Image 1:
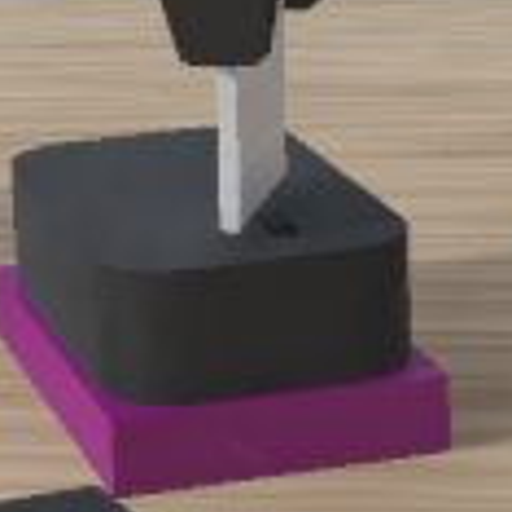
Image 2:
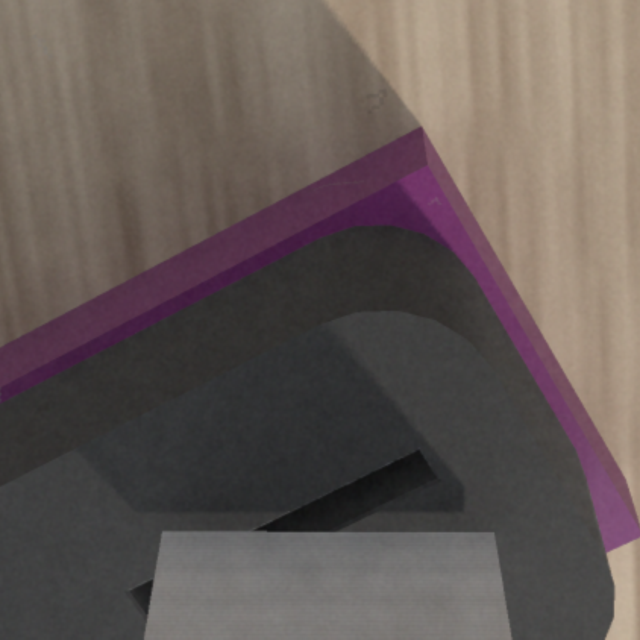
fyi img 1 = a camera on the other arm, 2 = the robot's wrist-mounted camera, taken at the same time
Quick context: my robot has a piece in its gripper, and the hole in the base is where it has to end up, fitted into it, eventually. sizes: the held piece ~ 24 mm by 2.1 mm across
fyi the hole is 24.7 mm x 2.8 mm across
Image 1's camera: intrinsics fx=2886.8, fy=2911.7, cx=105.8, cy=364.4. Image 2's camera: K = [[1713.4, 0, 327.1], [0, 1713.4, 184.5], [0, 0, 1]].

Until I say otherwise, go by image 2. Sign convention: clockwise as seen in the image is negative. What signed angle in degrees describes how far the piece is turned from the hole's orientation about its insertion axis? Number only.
-29

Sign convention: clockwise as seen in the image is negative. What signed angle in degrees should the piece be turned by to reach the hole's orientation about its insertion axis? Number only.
29

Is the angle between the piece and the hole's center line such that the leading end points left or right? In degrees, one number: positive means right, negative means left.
0

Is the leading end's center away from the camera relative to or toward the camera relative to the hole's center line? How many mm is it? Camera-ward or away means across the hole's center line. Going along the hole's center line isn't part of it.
Toward, 1 mm

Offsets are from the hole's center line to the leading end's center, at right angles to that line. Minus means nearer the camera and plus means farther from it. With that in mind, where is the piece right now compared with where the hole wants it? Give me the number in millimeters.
-1 mm

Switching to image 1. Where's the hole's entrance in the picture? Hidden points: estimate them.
(257, 207)

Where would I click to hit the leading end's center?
(254, 202)

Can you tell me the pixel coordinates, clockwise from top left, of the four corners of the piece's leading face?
(268, 174), (285, 174), (239, 232), (220, 232)

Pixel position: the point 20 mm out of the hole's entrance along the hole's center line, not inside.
(250, 33)

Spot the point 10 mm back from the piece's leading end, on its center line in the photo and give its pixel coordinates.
(252, 115)

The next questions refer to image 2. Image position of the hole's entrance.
(280, 536)

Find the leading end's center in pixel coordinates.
(328, 543)

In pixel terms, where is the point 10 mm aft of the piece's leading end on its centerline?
(327, 624)

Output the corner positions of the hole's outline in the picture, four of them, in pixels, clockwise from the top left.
(128, 592), (419, 451), (437, 479), (148, 619)

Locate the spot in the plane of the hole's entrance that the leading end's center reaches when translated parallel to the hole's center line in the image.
(328, 530)

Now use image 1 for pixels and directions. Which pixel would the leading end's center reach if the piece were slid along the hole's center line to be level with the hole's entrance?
(254, 216)
